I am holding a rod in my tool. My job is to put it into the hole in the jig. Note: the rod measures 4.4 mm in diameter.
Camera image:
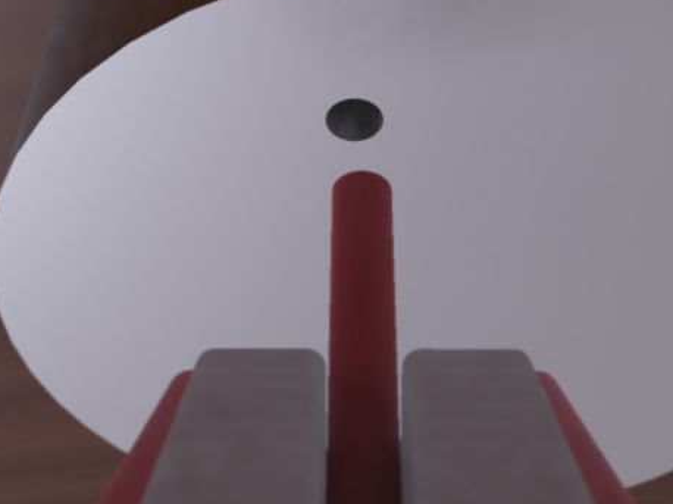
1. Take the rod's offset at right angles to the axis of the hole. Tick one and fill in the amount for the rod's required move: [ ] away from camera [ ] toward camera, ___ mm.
Away from camera, 4 mm
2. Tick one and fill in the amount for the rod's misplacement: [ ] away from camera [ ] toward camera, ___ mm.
Toward camera, 4 mm
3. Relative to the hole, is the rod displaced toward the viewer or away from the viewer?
Toward the viewer
